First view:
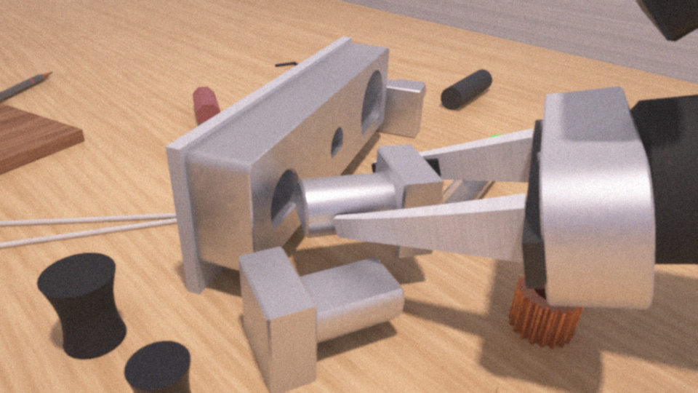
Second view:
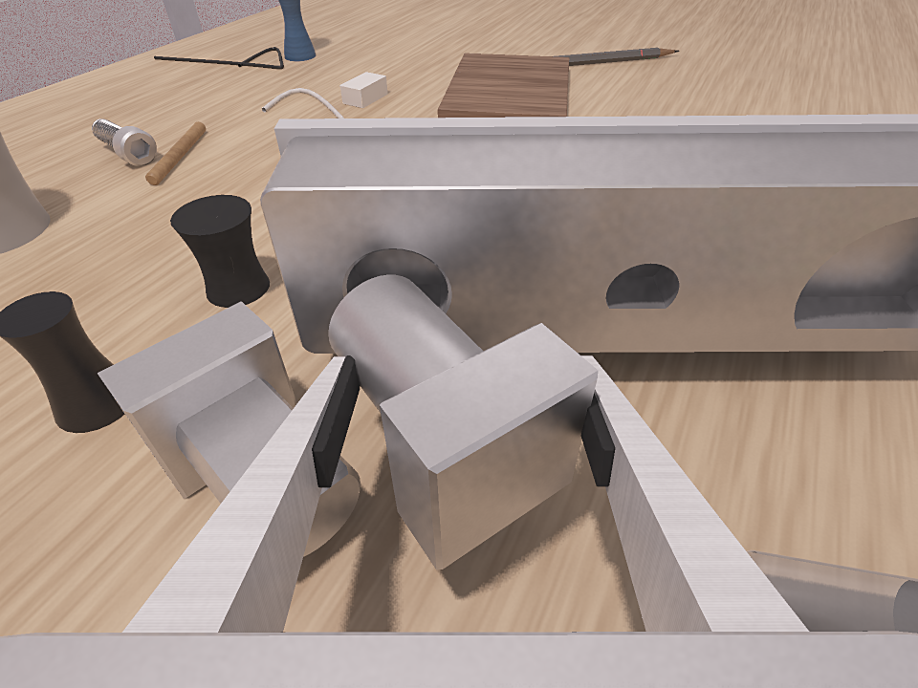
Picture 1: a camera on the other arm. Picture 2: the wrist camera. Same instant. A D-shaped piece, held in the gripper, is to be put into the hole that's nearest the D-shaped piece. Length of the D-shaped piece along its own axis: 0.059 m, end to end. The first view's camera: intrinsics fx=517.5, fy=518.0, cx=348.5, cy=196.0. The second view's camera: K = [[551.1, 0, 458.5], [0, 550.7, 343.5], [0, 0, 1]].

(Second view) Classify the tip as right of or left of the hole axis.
Left
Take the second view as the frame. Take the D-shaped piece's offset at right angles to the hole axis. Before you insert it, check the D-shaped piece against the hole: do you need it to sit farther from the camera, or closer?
Closer
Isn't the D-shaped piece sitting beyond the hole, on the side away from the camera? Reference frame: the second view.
Yes
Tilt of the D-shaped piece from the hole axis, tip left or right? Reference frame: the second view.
Left
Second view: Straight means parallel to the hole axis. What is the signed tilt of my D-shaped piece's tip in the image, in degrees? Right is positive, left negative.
-33.9°
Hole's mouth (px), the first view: (285, 200)
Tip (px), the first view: (300, 210)
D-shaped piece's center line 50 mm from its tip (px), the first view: (405, 199)
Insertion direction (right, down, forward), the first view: [-0.94, -0.20, 0.27]
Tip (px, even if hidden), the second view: (374, 317)
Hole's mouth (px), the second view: (397, 294)
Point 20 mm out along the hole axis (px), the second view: (390, 344)
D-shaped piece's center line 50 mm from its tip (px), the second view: (489, 448)
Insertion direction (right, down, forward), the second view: [0.00, -0.70, 0.72]
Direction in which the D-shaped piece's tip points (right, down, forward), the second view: [-0.57, -0.57, 0.59]
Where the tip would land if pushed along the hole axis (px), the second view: (378, 294)
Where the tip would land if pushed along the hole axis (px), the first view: (280, 205)
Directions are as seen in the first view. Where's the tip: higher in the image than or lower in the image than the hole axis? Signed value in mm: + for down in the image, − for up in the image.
3.0
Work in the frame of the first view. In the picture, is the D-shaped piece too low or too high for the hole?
It's too low in the picture.
